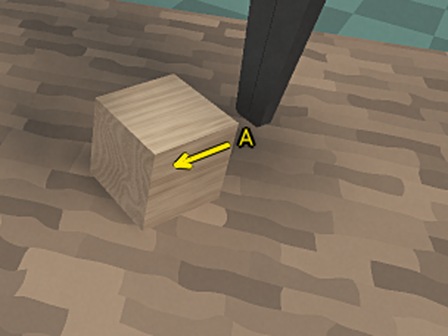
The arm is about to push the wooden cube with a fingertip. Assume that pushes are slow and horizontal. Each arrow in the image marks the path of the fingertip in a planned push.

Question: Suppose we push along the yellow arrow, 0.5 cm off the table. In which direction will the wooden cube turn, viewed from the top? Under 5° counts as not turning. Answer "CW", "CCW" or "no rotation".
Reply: no rotation

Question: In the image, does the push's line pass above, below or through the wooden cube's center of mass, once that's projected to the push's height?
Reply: Through it

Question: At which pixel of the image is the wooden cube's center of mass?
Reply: (158, 149)

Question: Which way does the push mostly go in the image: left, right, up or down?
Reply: left

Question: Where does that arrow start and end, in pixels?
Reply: From (227, 144) to (176, 164)
